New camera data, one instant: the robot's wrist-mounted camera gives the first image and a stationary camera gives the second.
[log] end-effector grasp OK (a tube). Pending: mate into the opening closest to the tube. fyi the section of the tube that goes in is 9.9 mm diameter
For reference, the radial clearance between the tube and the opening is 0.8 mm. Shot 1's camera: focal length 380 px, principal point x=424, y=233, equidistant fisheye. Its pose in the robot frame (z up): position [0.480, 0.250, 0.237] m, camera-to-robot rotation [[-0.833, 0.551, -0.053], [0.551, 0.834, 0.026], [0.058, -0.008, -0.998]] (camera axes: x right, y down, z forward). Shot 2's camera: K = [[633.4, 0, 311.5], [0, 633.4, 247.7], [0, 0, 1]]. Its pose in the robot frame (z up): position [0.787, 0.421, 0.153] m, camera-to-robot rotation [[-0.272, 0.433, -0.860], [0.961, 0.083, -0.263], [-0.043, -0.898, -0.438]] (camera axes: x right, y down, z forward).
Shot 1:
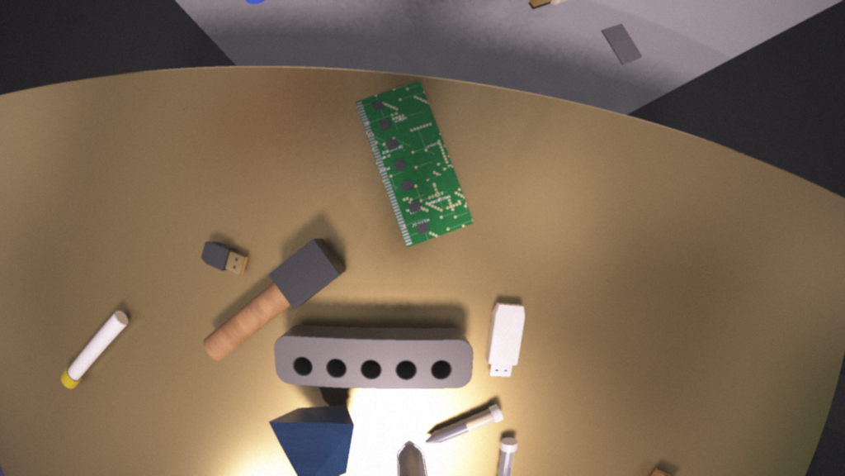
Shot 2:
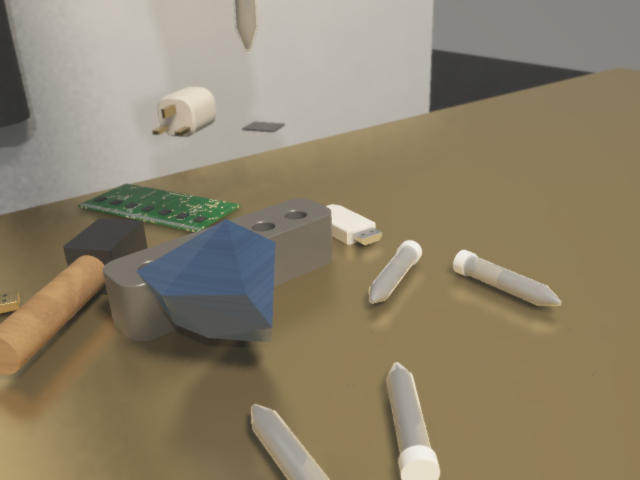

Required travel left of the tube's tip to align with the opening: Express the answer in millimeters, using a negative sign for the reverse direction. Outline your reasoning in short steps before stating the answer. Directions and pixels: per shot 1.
Leading end at x=409, y=443, opening at x=406, y=370
Gap along the axis ≈ 83.4 mm
Pushed straight in, it lands at x=406, y=369
Its miss has a component of 0.1 px right
Scale that way ≈ 1.74 px/mm
Offset = 0.1 / 1.74 = 0.1 mm
Answer: 0.1
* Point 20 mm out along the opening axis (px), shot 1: x=406, y=382
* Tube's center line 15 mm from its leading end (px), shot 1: x=411, y=465
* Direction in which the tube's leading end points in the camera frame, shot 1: [-0.08, 0.00, 1.00]
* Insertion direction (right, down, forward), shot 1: [-0.06, 0.01, 1.00]
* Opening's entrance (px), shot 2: x=263, y=226
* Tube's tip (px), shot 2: x=247, y=50
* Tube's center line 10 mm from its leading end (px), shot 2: x=246, y=26
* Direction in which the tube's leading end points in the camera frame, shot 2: [0.02, 0.90, 0.43]
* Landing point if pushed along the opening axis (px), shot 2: x=262, y=225
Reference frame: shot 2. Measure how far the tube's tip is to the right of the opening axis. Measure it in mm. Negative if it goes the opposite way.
-0.3
